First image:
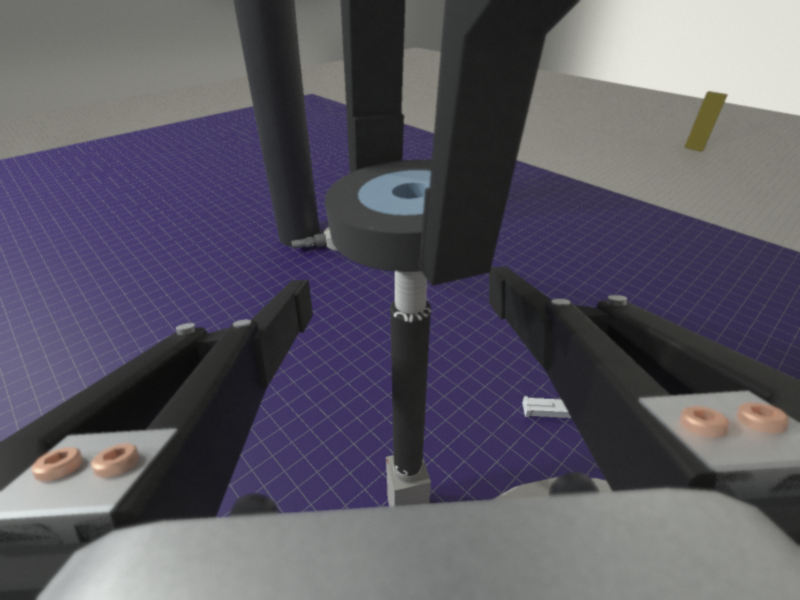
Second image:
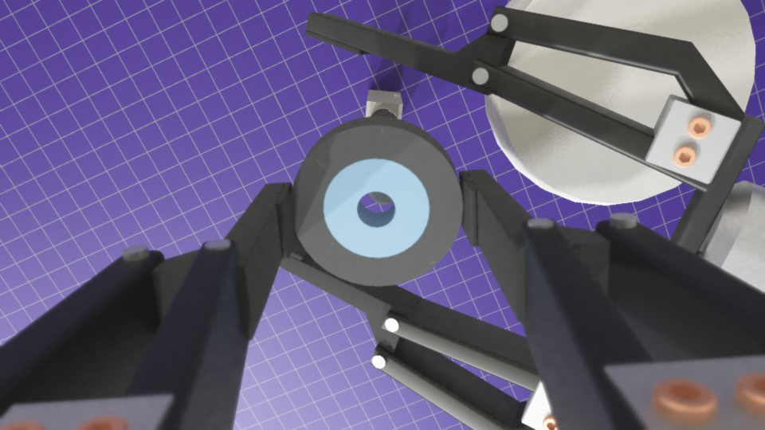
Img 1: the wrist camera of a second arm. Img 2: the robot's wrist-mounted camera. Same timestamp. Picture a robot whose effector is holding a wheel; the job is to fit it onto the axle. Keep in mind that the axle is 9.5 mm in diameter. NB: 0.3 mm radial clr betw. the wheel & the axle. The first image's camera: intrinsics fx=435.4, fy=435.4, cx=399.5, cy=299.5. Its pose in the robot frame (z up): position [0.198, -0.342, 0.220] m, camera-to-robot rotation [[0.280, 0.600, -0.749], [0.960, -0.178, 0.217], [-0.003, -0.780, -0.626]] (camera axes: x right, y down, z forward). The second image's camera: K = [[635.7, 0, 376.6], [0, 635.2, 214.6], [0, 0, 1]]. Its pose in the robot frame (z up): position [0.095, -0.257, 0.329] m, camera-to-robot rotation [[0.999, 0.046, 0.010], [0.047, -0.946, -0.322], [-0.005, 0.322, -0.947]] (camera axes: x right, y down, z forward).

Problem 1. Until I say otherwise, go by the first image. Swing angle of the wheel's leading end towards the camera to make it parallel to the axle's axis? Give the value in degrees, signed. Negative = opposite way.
-1

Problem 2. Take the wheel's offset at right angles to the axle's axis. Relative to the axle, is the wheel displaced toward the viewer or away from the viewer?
Away from the viewer

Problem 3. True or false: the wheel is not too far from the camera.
False
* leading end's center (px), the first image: [412, 227]
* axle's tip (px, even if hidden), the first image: [411, 257]
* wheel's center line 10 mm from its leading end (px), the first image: [411, 193]
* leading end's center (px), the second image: [377, 195]
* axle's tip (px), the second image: [384, 190]
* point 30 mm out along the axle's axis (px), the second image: [385, 225]
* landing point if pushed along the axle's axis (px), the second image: [378, 187]
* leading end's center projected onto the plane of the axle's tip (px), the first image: [412, 253]

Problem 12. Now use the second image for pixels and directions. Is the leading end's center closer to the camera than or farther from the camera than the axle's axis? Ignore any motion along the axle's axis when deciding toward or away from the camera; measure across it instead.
closer

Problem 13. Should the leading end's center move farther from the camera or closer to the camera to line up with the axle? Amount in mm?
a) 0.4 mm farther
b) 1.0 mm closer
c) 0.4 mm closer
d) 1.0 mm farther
d
